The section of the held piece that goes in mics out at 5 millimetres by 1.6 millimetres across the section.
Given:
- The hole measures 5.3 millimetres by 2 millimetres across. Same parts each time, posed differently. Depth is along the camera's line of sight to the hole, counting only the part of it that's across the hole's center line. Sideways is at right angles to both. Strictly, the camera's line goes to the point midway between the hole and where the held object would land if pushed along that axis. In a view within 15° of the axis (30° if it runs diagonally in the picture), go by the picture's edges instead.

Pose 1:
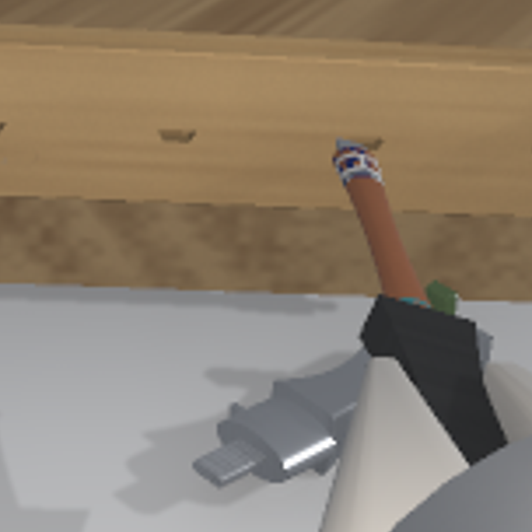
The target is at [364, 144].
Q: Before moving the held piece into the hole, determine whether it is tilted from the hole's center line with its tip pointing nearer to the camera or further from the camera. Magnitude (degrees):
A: 0.8° nearer
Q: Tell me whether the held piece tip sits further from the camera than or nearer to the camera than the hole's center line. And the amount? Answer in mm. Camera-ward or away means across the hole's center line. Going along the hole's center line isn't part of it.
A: 1 mm nearer
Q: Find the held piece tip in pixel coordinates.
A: [349, 145]
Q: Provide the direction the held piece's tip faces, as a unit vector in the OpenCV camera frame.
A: [-0.06, -0.33, 0.94]

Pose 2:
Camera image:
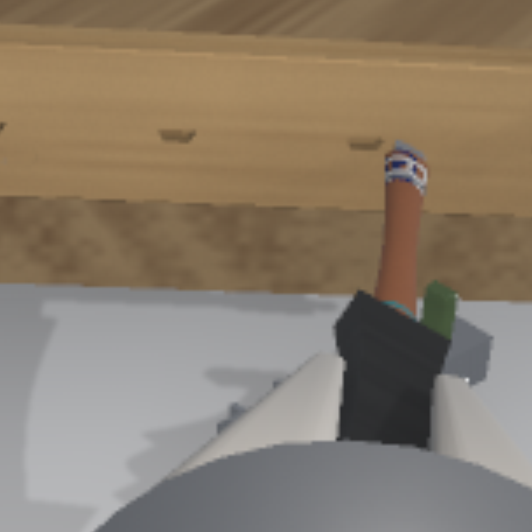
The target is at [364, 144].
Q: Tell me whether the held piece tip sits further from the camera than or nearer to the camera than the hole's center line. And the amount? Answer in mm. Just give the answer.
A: 3 mm further
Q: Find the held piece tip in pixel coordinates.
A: [408, 149]
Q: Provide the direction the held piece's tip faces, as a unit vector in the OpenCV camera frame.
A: [0.19, -0.34, 0.92]

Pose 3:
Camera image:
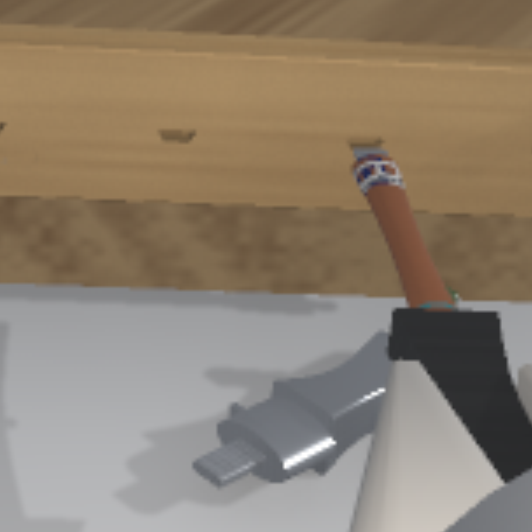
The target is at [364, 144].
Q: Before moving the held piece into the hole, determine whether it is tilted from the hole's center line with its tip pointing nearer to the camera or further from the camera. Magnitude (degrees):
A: 0.0°
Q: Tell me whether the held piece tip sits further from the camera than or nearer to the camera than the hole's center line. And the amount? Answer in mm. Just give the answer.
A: 0 mm
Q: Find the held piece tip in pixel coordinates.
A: [368, 152]
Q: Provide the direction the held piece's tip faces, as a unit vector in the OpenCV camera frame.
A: [-0.07, -0.32, 0.95]

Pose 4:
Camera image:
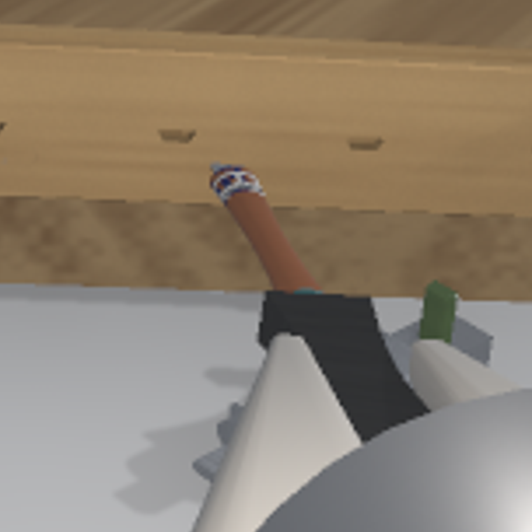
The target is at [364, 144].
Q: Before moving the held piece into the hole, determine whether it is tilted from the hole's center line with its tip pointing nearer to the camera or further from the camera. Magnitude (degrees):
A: 4.0° further
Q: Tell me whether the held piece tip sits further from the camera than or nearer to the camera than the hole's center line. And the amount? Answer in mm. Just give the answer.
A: 9 mm nearer
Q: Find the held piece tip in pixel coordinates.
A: [225, 168]
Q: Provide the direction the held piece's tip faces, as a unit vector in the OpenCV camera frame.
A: [-0.16, -0.21, 0.96]
